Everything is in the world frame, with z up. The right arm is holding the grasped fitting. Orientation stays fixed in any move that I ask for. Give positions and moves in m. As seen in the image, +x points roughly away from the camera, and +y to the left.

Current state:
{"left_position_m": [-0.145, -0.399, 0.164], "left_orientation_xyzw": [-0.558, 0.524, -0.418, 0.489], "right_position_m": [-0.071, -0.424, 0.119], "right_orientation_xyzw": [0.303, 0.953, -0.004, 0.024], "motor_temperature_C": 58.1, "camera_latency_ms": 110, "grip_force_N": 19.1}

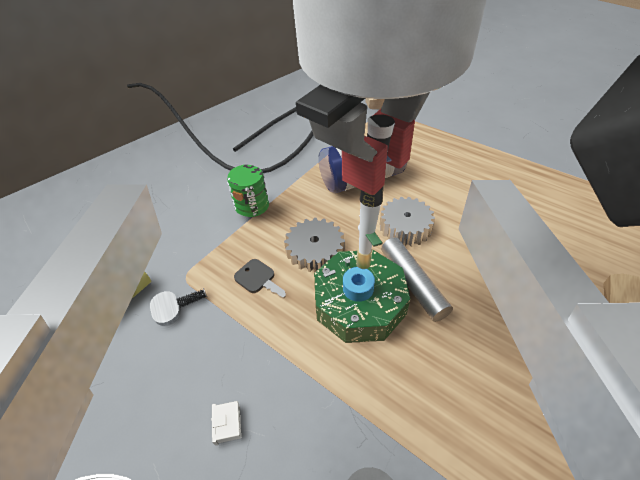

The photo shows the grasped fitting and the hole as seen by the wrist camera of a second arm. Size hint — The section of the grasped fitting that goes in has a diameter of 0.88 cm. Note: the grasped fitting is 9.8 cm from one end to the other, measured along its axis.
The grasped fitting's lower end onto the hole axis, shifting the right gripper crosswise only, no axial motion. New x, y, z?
[-0.070, -0.422, 0.119]
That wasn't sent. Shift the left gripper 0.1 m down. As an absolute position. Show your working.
Now at [-0.145, -0.399, 0.164]
Move by [0.000, 0.000, -0.100]
x: -0.145 + 0.000 = -0.145
y: -0.399 + 0.000 = -0.399
z: 0.164 - 0.100 = 0.064
Final answer: [-0.145, -0.399, 0.064]
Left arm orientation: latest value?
[-0.558, 0.524, -0.418, 0.489]
